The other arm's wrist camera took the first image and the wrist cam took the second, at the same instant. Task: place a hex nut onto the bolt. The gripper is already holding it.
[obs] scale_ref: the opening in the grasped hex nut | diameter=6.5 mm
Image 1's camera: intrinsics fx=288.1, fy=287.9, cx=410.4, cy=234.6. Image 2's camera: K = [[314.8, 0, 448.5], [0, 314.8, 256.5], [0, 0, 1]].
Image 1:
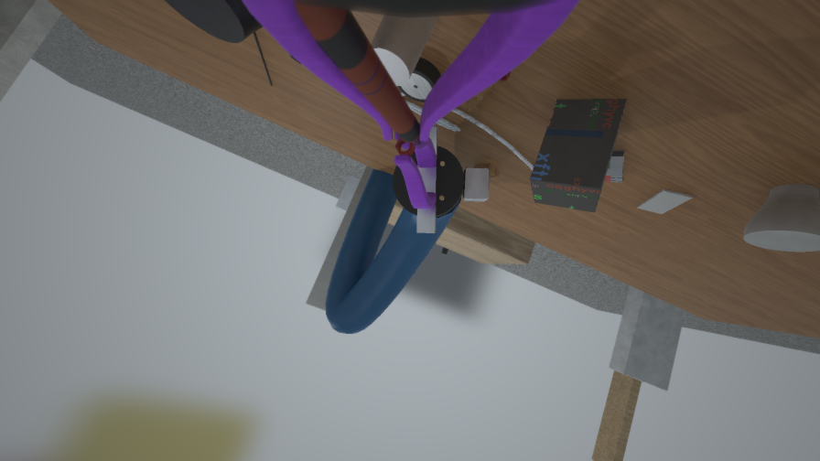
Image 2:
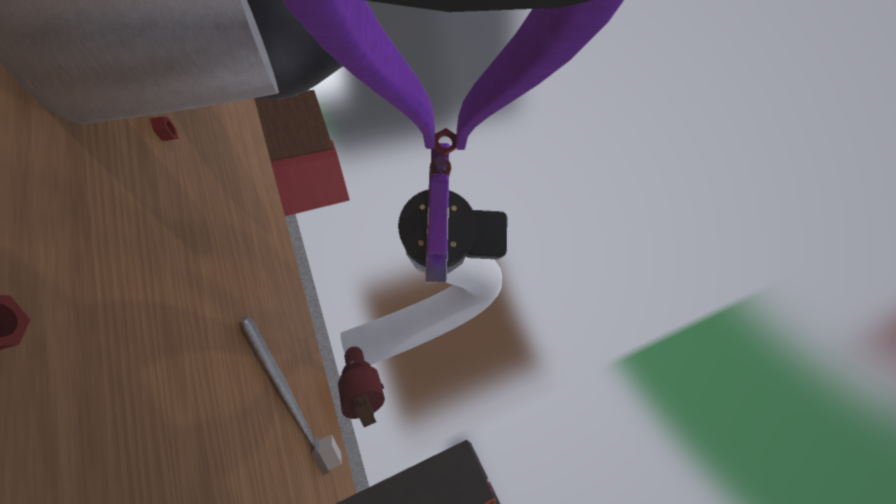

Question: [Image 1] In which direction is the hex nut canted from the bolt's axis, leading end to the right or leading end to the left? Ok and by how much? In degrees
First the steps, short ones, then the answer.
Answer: Leading end at [404, 145]
10 mm back along its center line: [408, 150]
If it were straight, that would be at [408, 150]
The difference has a component of 0.5 px to the left
At about 1.62 px/mm, that's 0.5 / 1.62 = 0.3 mm
Its back end leans asin(0.3 / 10) = 2° that way, so its leading end points to the right
Answer: 2° right
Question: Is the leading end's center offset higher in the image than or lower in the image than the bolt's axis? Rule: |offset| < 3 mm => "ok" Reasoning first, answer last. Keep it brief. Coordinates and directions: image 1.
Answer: Leading end at [404, 145], bolt at [417, 140]
Gap along the axis ≈ 2.3 mm
Pushed straight on, it lands at [403, 144]
Its miss has a component of 2.7 px toward the bottom of the picture
Scale that way ≈ 1.82 px/mm
Offset = 2.7 / 1.82 = 1.5 mm
Answer: ok
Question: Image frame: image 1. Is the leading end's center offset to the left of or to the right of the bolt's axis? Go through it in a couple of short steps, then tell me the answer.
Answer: Leading end at [404, 145], bolt at [417, 140]
Gap along the axis ≈ 2.3 mm
Pushed straight on, it lands at [403, 144]
Its miss has a component of 14.2 px to the left
Scale that way ≈ 1.76 px/mm
Offset = 14.2 / 1.76 = 8.1 mm
Answer: left
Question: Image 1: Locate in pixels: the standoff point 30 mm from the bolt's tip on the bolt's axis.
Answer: [427, 154]
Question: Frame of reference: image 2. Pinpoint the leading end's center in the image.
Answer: [445, 143]
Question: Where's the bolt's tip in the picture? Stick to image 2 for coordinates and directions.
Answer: [440, 162]
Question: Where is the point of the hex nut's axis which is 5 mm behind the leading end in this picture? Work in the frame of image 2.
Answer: [445, 140]
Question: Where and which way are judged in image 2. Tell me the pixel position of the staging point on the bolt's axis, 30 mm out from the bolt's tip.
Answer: [441, 147]
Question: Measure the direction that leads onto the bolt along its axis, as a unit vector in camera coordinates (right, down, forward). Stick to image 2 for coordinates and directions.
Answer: [-0.04, -0.11, 0.99]
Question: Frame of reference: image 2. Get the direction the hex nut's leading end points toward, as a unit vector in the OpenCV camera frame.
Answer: [-0.07, -0.08, 0.99]
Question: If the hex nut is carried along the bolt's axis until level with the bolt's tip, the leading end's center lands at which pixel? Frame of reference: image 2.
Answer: [444, 144]
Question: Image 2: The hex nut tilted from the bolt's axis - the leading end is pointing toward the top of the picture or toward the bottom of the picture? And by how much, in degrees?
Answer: 2° down
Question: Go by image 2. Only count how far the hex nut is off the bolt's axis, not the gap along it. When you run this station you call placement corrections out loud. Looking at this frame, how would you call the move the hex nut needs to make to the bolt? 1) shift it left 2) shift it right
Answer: 1
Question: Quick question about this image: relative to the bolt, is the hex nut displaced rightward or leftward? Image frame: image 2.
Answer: It's displaced rightward.
